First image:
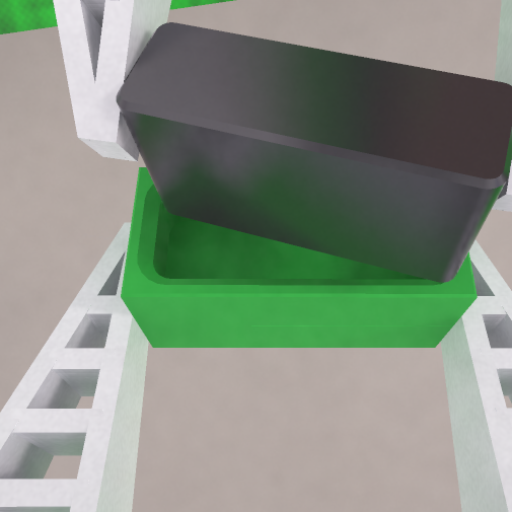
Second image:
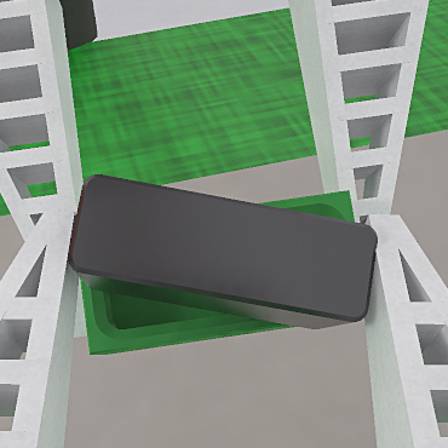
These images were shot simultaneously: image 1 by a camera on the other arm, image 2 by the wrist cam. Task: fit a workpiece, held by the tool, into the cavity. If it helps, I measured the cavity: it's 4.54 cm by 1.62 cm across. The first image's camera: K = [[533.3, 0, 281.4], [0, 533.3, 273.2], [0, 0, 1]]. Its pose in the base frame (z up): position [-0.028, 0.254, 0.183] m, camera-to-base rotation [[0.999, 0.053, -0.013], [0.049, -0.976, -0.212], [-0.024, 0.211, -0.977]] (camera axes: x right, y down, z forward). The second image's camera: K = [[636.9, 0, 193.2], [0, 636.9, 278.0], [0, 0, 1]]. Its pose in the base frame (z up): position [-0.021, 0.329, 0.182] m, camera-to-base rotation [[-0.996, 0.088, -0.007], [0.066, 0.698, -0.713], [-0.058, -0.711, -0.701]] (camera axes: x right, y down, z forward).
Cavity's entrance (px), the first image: [298, 227]
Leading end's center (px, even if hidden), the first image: [313, 207]
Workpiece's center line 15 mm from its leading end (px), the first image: [313, 140]
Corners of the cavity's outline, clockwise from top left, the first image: [159, 184], [435, 185], [449, 273], [148, 272]
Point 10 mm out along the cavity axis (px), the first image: [301, 190]
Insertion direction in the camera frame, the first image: [-0.01, 0.45, 0.90]
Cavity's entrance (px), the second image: [221, 270]
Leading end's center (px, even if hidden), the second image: [211, 269]
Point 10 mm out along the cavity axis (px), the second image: [223, 263]
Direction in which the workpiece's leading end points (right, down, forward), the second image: [-0.06, 0.13, 0.99]
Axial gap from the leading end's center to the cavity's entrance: 5 mm
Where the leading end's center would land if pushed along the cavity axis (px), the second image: [210, 273]
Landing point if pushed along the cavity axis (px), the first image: [311, 226]
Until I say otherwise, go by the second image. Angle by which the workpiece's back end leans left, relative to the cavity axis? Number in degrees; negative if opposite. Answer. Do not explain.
-4
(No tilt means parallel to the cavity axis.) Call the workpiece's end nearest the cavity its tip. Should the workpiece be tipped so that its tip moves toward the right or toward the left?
Its tip should move toward the right.
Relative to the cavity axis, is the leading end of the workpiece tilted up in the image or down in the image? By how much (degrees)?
1° down
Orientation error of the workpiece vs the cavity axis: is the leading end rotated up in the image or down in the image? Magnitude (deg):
1° down
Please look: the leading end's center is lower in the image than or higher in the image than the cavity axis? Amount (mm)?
1 mm lower
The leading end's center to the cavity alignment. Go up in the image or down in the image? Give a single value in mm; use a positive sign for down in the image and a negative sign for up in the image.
-1
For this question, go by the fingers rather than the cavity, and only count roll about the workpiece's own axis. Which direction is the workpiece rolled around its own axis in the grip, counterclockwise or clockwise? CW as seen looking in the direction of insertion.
Clockwise
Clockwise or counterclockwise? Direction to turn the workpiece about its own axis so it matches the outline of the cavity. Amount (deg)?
18° counterclockwise
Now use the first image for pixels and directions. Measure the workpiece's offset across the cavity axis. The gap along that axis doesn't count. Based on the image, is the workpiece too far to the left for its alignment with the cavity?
No
